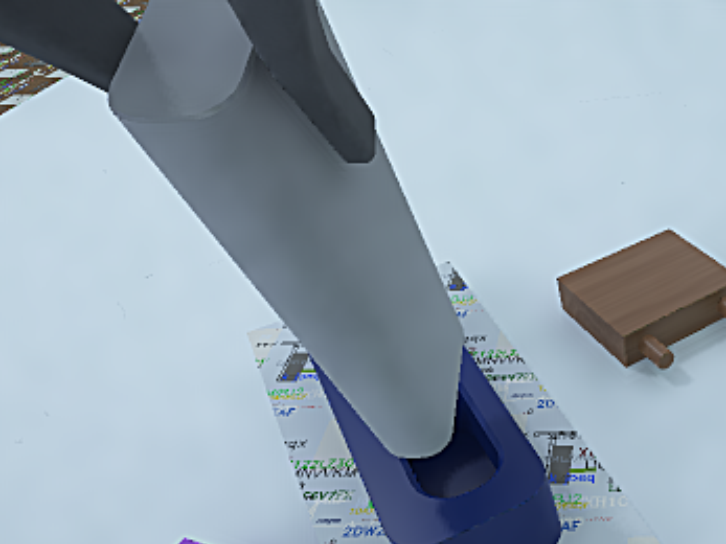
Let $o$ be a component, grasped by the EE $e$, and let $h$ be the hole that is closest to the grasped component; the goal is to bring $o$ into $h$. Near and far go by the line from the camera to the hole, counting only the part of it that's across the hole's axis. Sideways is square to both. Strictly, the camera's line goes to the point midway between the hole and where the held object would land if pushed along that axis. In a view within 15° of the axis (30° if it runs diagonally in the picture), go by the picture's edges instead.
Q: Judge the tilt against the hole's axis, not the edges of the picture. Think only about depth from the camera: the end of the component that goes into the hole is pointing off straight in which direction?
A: Away from the camera
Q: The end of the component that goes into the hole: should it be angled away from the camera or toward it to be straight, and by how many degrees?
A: Toward the camera, 14°
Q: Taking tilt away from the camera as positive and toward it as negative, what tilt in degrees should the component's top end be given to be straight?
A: +14°
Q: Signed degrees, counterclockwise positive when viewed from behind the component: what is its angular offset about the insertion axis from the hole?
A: -30
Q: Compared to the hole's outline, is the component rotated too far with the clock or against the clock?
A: with
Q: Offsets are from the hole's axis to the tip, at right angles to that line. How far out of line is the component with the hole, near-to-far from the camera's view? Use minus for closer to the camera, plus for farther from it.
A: -3 mm
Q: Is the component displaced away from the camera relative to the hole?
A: No
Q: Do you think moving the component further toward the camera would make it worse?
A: Yes
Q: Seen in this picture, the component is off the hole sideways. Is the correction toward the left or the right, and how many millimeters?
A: Toward the left, 2 mm
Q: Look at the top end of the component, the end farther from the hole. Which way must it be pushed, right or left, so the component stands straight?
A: Right
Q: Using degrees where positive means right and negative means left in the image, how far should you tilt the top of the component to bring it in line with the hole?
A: 5°
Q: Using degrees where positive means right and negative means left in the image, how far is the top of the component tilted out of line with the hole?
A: -5°
